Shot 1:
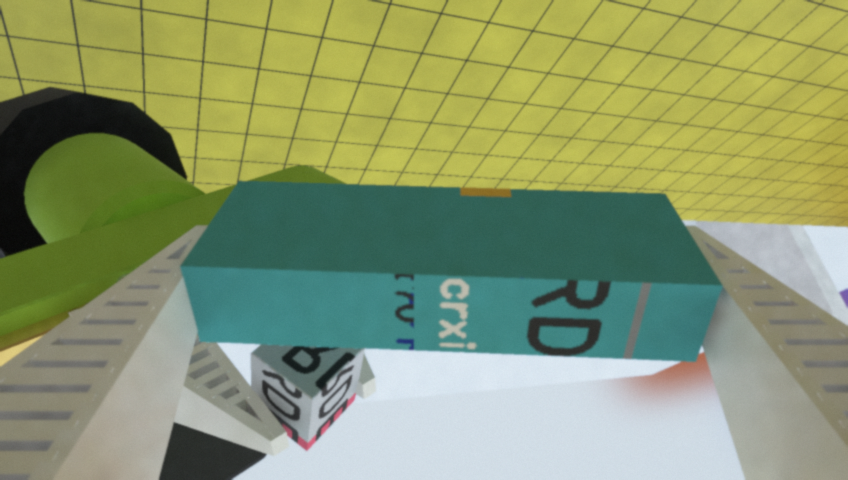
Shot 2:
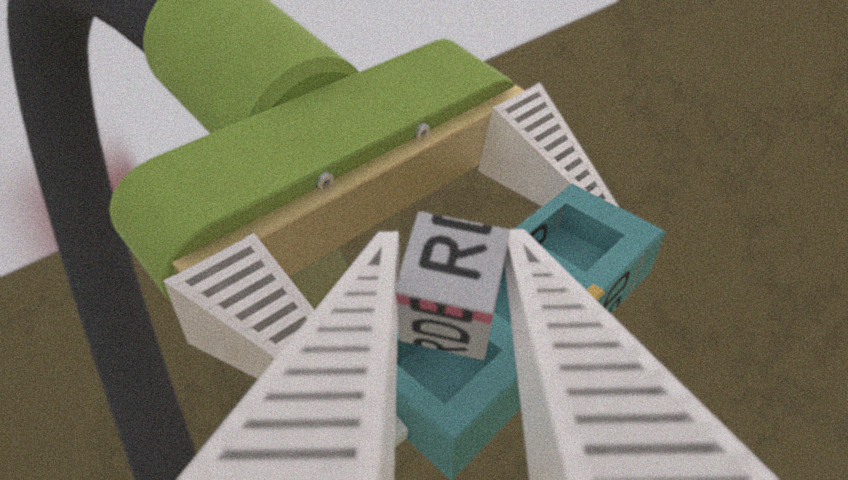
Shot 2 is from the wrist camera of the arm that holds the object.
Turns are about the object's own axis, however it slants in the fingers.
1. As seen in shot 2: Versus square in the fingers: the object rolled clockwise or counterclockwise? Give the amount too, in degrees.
Clockwise, 15 degrees

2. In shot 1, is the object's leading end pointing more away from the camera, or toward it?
Toward

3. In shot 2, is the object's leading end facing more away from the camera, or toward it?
Away
